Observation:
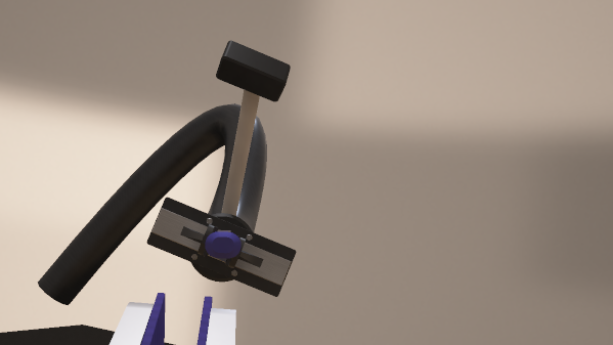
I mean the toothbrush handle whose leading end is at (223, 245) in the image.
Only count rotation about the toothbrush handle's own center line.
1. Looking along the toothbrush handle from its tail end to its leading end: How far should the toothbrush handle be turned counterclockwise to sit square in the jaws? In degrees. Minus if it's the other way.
20
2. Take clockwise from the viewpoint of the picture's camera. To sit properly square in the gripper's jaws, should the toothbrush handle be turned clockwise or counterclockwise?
clockwise
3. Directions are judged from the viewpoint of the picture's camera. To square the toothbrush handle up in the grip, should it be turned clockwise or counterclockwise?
clockwise
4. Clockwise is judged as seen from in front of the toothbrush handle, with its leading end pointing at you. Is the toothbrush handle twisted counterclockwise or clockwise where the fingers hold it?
counterclockwise
